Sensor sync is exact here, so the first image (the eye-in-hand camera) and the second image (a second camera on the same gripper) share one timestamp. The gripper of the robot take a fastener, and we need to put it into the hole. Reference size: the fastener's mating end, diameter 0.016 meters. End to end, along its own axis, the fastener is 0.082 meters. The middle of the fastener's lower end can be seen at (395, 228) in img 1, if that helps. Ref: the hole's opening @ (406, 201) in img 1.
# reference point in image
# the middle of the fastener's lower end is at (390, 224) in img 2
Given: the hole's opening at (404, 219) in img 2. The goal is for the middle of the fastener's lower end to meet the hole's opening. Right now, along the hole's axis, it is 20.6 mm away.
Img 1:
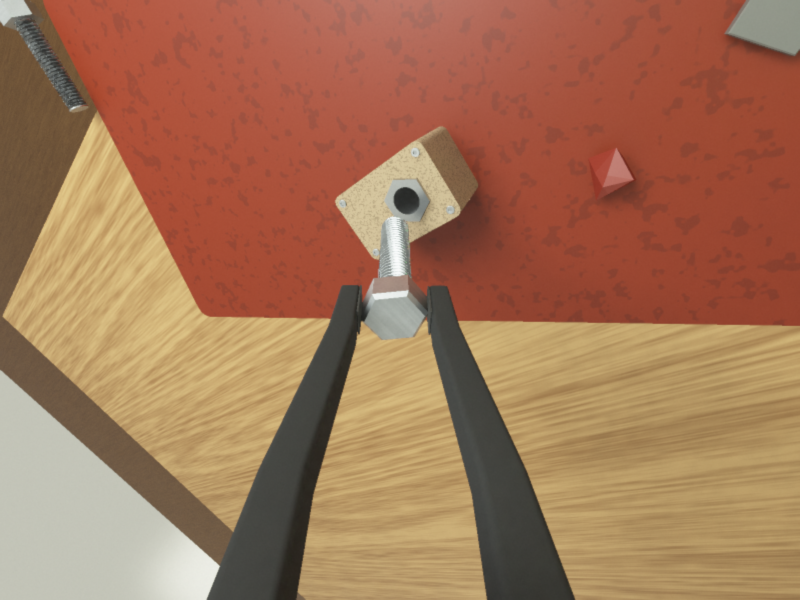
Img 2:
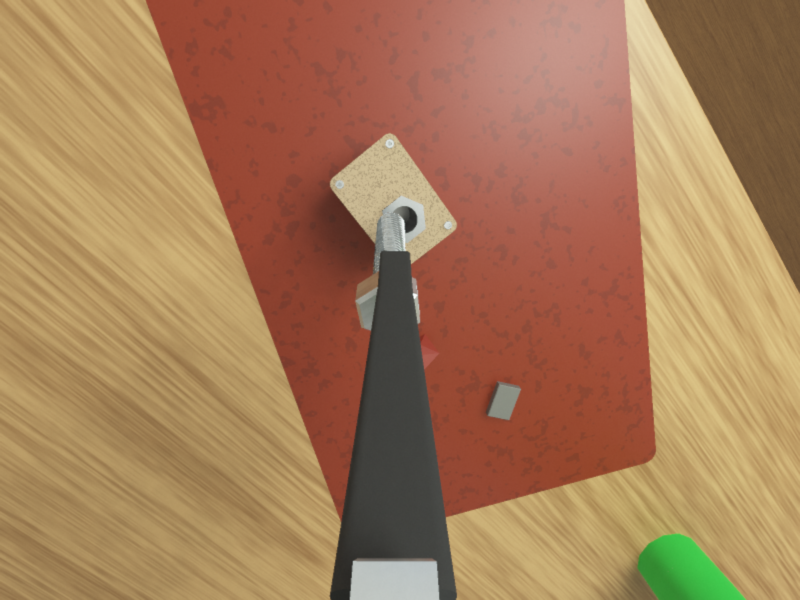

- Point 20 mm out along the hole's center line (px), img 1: (394, 211)
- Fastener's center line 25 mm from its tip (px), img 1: (394, 250)
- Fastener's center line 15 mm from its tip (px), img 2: (390, 236)
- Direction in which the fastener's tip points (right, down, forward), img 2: [-0.01, -0.60, 0.80]
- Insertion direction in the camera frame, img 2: [-0.08, -0.28, 0.96]
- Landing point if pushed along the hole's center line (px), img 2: (388, 221)
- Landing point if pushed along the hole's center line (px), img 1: (407, 216)
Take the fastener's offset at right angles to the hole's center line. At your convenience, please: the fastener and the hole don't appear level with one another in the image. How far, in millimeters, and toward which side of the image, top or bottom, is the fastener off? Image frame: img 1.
Toward the bottom, 9.6 mm
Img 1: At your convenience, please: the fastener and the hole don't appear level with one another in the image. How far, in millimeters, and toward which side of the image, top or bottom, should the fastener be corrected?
Toward the top, 9.6 mm
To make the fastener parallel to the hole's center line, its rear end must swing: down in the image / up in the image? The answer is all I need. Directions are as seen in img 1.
Up
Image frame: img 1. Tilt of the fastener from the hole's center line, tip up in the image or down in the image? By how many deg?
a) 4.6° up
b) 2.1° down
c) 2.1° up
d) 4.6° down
a
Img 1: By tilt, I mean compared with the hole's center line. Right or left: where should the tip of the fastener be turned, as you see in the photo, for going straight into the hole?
right
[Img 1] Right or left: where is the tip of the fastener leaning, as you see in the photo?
left
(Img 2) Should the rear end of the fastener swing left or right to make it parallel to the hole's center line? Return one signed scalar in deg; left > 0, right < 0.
-4.1
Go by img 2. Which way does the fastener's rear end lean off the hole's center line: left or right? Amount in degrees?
4.1° left
